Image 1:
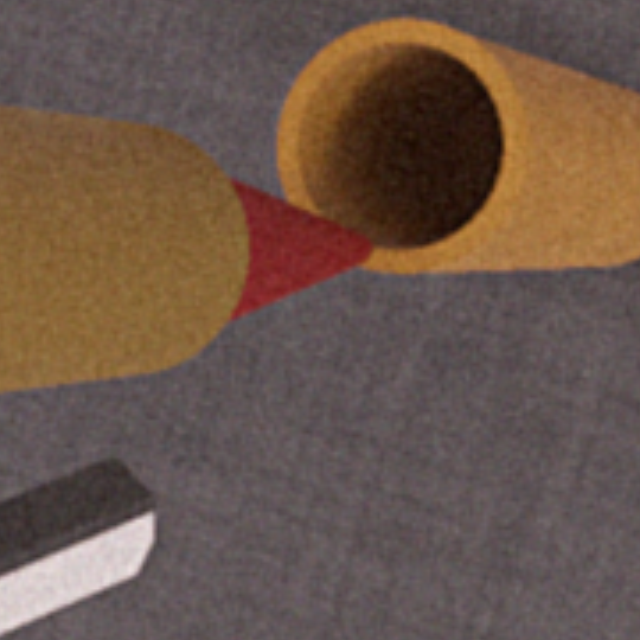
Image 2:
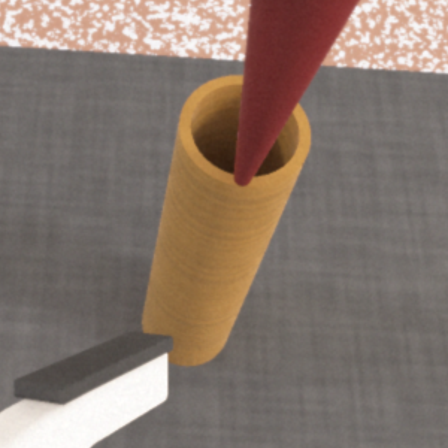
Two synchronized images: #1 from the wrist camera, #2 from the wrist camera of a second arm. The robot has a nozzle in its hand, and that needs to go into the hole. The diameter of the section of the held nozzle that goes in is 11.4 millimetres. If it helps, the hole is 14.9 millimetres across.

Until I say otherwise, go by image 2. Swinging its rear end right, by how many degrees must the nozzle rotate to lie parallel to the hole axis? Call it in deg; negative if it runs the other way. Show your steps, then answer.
Tip at (242, 178)
30 mm back along its center line: (289, 36)
If it were straight, that would be at (289, 36)
The difference has a component of 0.0 px left
At about 9.84 px/mm, that's 0.0 / 9.84 = 0.0 mm
Its rear end leans asin(0.0 / 30) = 0° that way
Answer: 0
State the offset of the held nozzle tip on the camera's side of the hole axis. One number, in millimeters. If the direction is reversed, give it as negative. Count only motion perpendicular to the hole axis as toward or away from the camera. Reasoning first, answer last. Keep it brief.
Image 2: tip at (242, 178), hole at (245, 129)
Image 1: tip at (357, 248), hole at (398, 146)
Let g be the gap along the axis, d the offset away from image 2's camera, and s the offset to the right in image 2
s ≈ 1.6 mm
In image 2 it looks -6.3 mm out along the axis: 0.56 g + 0.83 d - 0.01 s = -6.3
In image 1 it looks 7.6 mm across the axis (down is positive): -0.91 d + 0.42 s = 7.6
Solving: g = 0.1 mm, d = -7.6 mm
Answer: 7.6
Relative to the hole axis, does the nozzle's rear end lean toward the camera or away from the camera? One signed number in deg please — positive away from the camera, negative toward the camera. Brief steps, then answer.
If it were straight, the nozzle would be seen about 31° from end-on
It's seen about 31° from end-on
Its rear end leans 31 - 31 = 0°
Answer: 0
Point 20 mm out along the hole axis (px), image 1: (314, 134)
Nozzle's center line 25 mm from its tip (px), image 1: (243, 248)
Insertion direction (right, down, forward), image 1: [0.46, 0.00, 0.89]
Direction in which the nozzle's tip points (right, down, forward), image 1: [0.46, 0.00, 0.89]
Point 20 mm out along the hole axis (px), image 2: (273, 37)
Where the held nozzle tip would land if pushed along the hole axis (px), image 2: (242, 179)
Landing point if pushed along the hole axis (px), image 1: (357, 248)
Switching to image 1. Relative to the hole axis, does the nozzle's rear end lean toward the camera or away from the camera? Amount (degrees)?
0°
